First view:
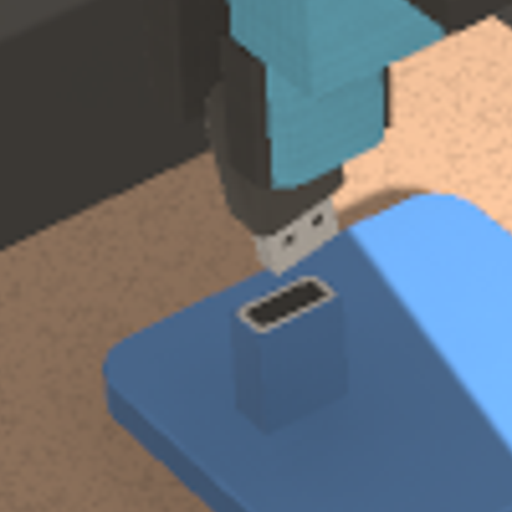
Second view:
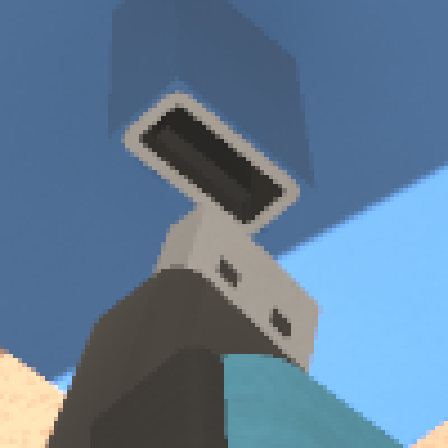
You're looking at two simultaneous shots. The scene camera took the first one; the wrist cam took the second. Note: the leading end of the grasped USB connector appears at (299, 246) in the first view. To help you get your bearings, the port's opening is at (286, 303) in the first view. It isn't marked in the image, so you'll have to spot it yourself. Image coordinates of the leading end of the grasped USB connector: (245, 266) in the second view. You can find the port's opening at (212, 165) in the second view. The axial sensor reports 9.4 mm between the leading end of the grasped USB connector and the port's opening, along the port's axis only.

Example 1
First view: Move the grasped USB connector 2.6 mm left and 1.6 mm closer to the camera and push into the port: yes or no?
No. Tilt the grasped USB connector's tail end 6.8° right and 11.2° farther from the camera, pivoting on its tip. Then make that move, and push it straight in.
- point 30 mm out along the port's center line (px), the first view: (275, 143)
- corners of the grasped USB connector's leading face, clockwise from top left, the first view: (259, 260), (322, 216), (340, 232), (277, 277)
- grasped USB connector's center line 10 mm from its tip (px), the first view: (289, 203)
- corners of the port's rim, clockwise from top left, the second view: (136, 139), (177, 102), (287, 191), (245, 225)
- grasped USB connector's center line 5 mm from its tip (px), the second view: (234, 308)
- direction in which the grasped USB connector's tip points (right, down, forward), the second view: [0.20, -0.33, 0.92]
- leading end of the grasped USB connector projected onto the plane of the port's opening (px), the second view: (238, 187)
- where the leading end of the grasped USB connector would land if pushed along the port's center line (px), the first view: (303, 295)
